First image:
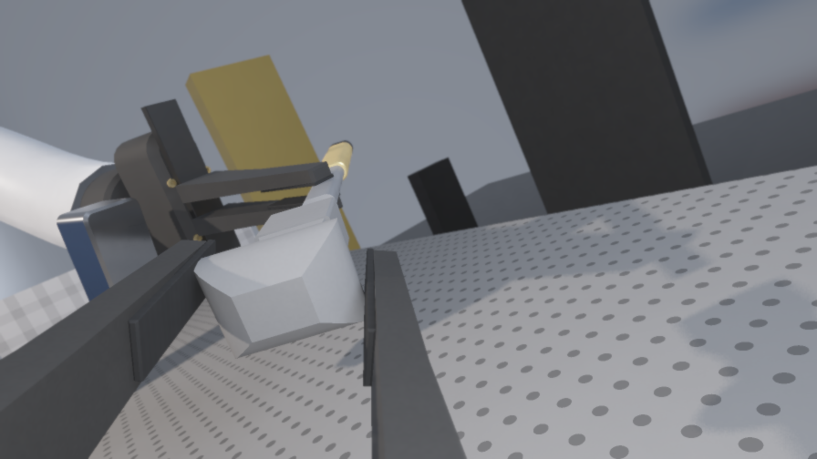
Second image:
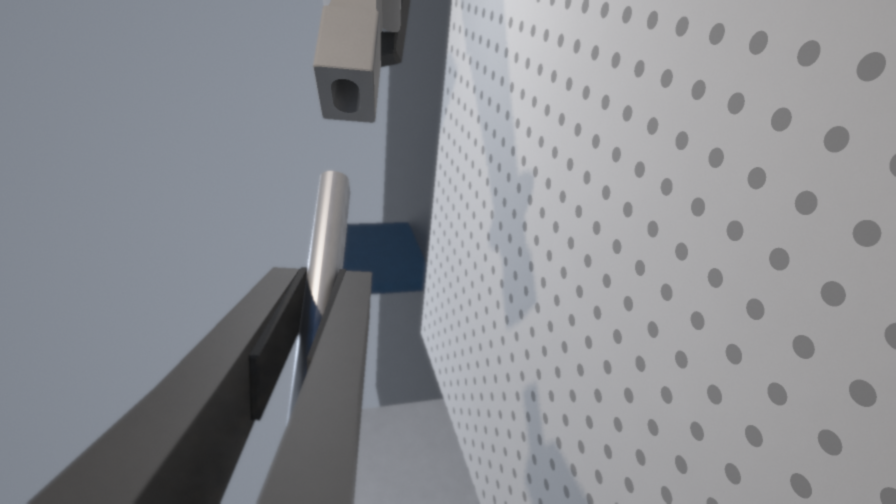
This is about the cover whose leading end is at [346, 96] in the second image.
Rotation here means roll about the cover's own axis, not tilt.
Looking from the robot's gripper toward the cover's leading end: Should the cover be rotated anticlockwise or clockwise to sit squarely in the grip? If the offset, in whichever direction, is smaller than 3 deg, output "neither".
Clockwise

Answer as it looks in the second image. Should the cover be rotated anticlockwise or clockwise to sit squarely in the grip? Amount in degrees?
Anticlockwise, 21 deg

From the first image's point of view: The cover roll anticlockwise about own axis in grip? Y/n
Yes
